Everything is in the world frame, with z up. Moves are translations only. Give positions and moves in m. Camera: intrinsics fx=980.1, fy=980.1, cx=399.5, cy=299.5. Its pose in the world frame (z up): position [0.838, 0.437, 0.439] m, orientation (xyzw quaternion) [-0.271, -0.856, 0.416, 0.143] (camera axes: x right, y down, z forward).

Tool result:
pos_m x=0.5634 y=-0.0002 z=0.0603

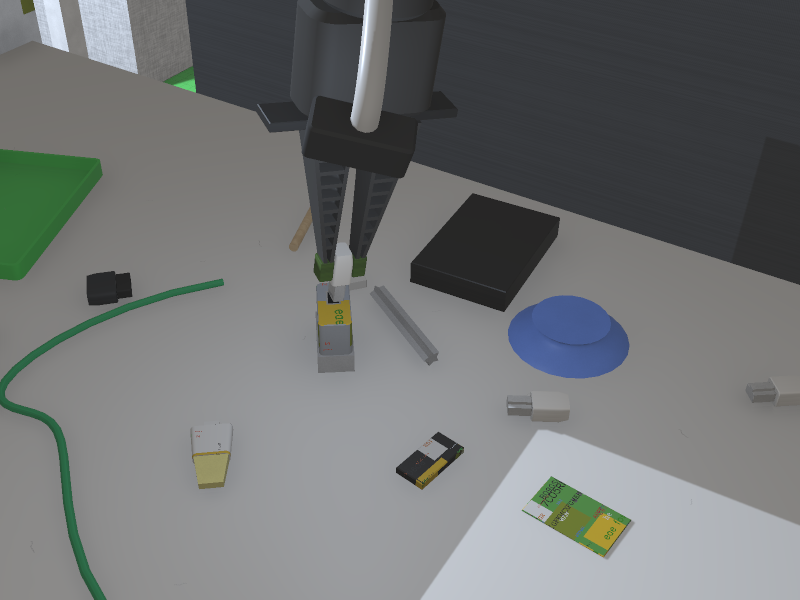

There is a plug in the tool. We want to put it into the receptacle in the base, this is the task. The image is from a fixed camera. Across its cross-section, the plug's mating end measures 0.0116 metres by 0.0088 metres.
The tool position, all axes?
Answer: x=0.5634 y=-0.0002 z=0.0603
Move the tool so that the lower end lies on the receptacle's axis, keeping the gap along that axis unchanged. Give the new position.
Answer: x=0.5647 y=-0.0009 z=0.0603
